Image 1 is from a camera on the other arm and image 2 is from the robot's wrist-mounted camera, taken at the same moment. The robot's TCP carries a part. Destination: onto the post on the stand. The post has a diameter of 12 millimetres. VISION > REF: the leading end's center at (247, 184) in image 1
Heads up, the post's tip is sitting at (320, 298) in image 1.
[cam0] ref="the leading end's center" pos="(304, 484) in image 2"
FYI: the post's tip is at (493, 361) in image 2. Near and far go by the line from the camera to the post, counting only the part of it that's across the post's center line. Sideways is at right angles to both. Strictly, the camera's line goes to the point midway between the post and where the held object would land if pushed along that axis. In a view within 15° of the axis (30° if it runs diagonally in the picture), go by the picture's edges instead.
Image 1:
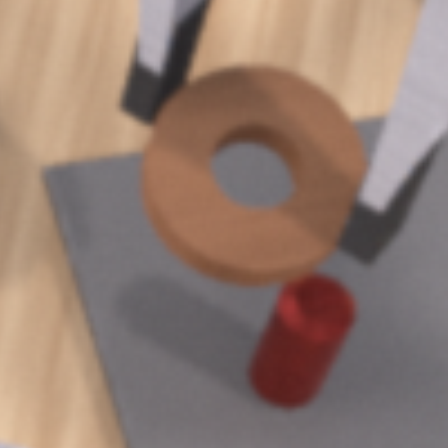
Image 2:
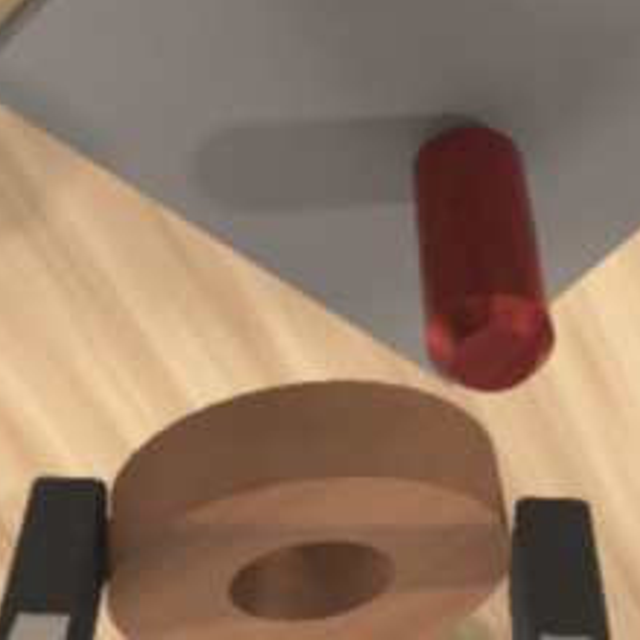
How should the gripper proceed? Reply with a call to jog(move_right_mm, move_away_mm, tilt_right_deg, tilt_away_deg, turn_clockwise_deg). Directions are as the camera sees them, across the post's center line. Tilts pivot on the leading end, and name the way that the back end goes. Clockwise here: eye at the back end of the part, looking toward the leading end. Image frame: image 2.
jog(16.9, 2.6, -4, -12, 0)
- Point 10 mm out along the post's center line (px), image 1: (337, 263)
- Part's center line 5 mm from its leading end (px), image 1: (254, 172)
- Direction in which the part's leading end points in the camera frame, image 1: [-0.04, 0.30, 0.95]
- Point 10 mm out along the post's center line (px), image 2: (506, 462)
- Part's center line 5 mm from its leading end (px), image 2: (310, 550)
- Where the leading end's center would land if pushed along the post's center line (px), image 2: (305, 353)
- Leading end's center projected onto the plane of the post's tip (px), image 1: (230, 231)

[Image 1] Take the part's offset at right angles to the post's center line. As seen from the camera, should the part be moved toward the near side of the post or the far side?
near
